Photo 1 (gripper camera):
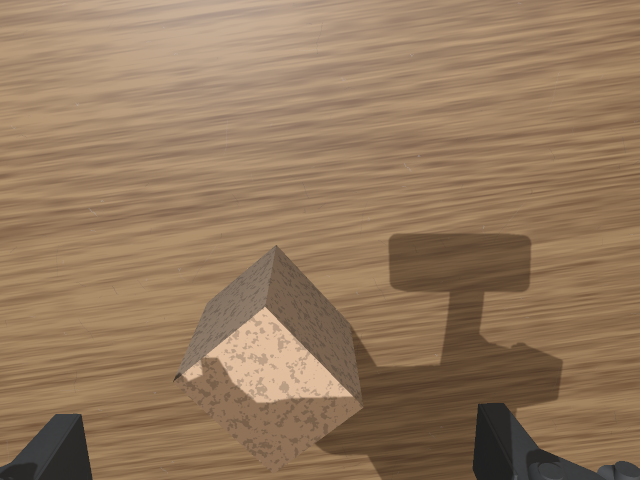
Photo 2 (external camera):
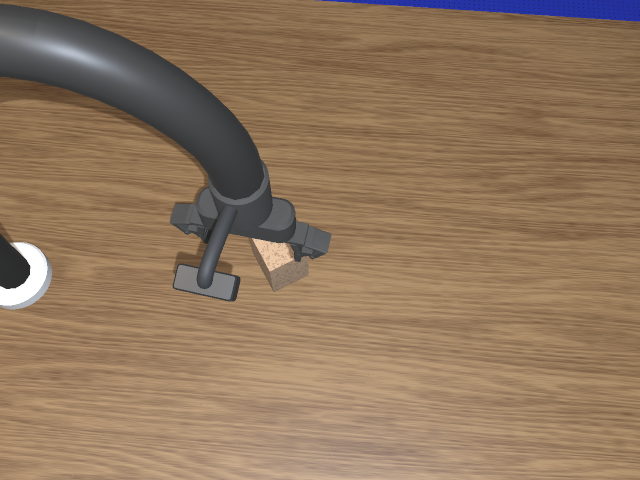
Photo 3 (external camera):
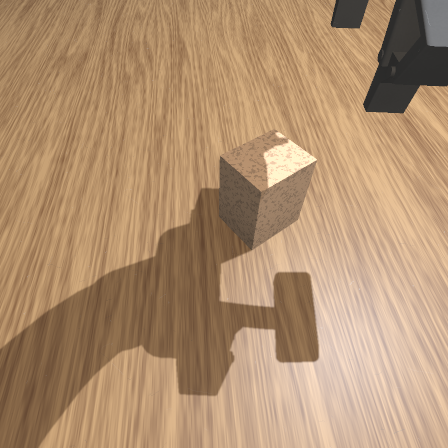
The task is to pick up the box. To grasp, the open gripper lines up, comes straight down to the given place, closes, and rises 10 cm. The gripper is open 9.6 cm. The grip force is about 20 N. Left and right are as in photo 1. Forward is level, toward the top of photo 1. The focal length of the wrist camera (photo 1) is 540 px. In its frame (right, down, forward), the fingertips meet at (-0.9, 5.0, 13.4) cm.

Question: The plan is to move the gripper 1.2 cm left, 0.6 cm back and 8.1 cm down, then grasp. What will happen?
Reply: The fingers miss it, and close on air.

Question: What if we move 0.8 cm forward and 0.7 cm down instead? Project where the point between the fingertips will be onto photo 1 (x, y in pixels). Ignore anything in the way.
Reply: (282, 396)
